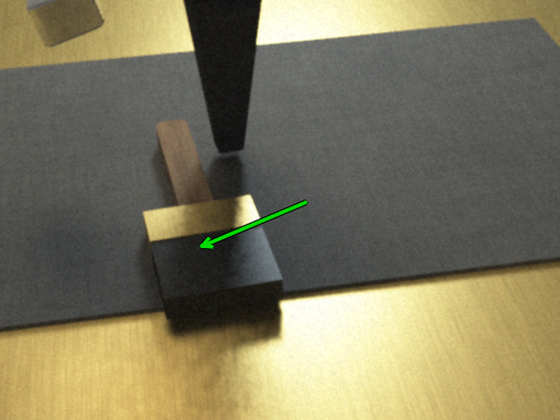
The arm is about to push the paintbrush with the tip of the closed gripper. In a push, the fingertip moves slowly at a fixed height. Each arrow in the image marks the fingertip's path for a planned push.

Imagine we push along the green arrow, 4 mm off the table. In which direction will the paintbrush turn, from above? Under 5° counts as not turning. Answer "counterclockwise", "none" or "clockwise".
clockwise
